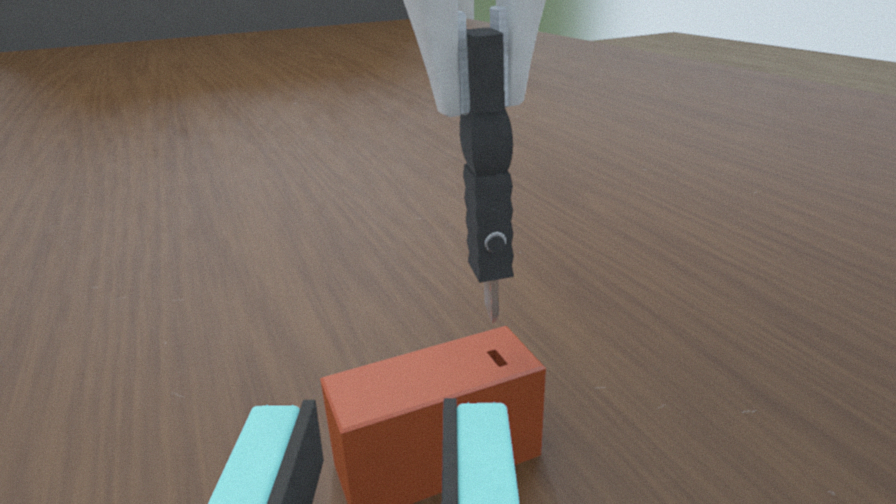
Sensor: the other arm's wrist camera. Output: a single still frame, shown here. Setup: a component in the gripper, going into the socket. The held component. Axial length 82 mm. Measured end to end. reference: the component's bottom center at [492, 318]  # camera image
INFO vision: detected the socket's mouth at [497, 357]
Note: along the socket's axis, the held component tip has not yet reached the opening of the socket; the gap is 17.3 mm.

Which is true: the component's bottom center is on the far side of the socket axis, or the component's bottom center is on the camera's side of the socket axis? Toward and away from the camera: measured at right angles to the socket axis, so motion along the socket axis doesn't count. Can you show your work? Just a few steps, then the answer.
Bottom at [492, 318], socket at [497, 357]
Gap along the axis ≈ 17.3 mm
Pushed straight in, it lands at [492, 364]
Its miss has a component of 7.0 px towards the camera
Scale that way ≈ 1.95 px/mm
Offset = 7.0 / 1.95 = 3.6 mm
Answer: Camera's side

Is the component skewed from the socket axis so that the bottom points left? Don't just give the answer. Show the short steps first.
Bottom at [492, 318]
50 mm back along its center line: [486, 161]
If it were straight, that would be at [492, 160]
The difference has a component of 6.3 px left
At about 3.8 px/mm, that's 6.3 / 3.8 = 1.7 mm
Its rear end leans asin(1.7 / 50) = 2° that way, so its bottom points right
Answer: No

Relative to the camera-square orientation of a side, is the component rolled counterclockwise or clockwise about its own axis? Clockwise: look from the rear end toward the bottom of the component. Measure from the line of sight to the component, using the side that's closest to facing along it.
Counterclockwise

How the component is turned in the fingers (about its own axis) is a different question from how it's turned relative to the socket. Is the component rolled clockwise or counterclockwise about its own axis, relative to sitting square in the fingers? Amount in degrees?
11° clockwise

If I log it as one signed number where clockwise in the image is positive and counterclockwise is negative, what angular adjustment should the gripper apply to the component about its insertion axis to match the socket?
-11°

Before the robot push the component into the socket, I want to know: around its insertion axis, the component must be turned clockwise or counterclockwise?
Counterclockwise
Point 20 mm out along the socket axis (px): [497, 305]
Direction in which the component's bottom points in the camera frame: [0.07, 0.88, 0.47]
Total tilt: 2°
